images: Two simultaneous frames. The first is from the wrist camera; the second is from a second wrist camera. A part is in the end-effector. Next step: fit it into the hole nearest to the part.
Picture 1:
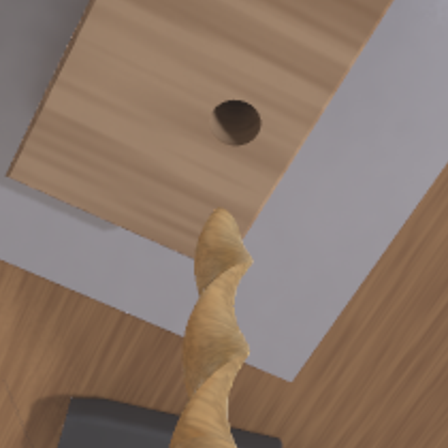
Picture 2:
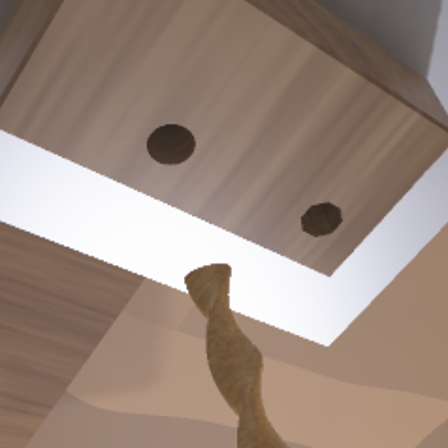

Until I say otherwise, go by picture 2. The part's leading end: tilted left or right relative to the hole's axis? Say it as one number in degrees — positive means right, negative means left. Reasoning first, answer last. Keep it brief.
Leading end at [207, 272]
20 mm back along its center line: [244, 388]
If it were straight, that would be at [234, 388]
The difference has a component of 10.0 px right
At about 8.8 px/mm, that's 10.0 / 8.8 = 1.1 mm
Its back end leans asin(1.1 / 20) = 3° that way, so its leading end points left
Answer: -3
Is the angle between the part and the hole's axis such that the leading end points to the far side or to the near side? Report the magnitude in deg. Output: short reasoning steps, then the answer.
Leading end at [207, 272]
20 mm back along its center line: [244, 388]
If it were straight, that would be at [234, 388]
The difference has a component of 1.9 px to the far side
At about 5.61 px/mm, that's 1.9 / 5.61 = 0.3 mm
Its back end leans asin(0.3 / 20) = 1° that way, so its leading end points to the near side
Answer: Near side, 1°
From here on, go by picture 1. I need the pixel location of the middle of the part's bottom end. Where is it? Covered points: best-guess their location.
[226, 231]
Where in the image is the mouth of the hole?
[235, 123]
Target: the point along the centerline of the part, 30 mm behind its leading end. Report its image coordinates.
[211, 404]
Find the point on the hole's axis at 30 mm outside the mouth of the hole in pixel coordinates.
[225, 245]
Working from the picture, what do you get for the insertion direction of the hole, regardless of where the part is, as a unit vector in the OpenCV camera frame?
[0.00, -0.46, 0.89]
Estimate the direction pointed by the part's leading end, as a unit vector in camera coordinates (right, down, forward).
[0.00, -0.40, 0.91]
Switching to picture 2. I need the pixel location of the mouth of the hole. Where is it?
[171, 145]
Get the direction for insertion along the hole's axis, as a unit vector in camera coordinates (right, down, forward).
[-0.27, -0.73, 0.63]
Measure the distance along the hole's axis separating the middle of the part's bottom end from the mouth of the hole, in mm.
28.5 mm
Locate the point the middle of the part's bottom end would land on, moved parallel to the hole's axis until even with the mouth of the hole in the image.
[177, 145]
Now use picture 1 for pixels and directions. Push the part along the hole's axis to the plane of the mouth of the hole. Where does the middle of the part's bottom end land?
[235, 117]
